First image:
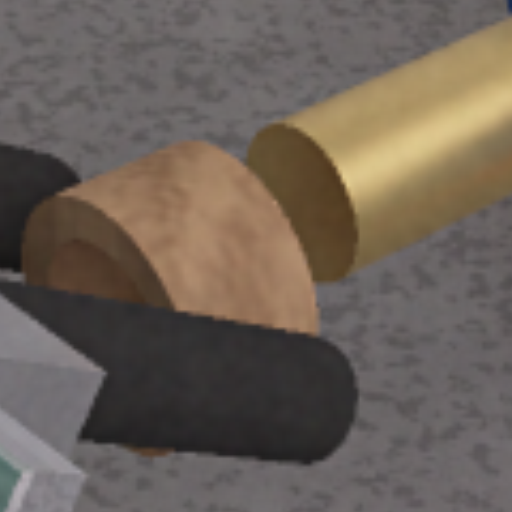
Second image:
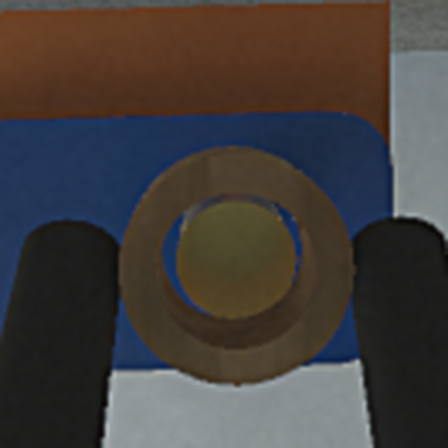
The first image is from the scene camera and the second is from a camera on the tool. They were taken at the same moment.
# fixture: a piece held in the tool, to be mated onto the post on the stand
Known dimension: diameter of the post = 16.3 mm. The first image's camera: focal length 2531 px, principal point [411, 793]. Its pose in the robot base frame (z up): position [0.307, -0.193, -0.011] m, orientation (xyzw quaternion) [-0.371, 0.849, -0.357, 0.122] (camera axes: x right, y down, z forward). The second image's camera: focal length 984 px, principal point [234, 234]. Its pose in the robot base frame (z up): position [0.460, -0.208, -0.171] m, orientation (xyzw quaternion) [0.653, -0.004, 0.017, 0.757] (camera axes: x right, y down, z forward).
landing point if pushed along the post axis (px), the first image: [304, 235]
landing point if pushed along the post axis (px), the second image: [230, 238]

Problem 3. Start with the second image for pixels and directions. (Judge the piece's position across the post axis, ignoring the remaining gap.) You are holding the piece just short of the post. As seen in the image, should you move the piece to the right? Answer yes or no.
Yes
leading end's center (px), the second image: [232, 250]

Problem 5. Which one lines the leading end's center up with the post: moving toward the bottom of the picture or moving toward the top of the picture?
down
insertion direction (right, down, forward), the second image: [-0.02, -0.15, 0.99]
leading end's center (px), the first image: [231, 270]
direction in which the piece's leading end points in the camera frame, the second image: [-0.04, -0.14, 0.99]
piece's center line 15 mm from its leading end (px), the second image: [236, 271]

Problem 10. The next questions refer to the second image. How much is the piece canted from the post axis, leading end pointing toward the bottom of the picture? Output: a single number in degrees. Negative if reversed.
0
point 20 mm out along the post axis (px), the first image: [142, 280]
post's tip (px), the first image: [300, 205]
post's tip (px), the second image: [236, 261]
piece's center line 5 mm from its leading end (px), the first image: [191, 289]
